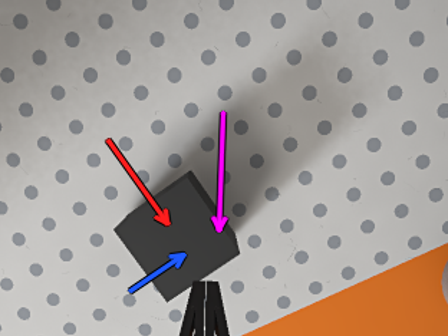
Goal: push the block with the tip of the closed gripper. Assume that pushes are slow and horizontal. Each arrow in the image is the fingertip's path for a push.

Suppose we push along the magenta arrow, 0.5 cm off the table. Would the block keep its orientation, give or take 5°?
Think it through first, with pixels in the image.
The push goes from [223, 113] to [219, 229].
In the image, it goes mostly down.
The center of mass is at [179, 232]. Projected to the push's height, it's at [181, 225].
The push's line passes right of the center of mass.
Pushing down, right of the center of mass, turns it clockwise.
Answer: No.
